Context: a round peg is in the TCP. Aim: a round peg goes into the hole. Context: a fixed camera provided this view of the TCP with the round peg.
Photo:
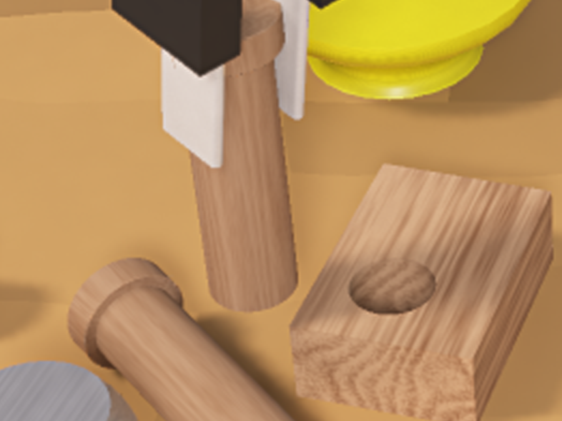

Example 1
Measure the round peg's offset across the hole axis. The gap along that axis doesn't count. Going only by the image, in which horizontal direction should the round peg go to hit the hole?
Rightward

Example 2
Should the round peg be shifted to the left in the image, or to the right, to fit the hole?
It should be shifted to the right.

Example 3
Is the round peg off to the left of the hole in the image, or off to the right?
It's off to the left.
